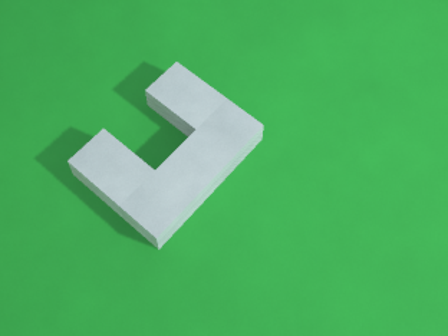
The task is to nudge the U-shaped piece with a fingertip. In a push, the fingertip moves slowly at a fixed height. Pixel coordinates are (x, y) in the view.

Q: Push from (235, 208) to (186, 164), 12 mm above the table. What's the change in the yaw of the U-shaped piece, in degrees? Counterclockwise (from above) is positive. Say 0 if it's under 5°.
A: 0
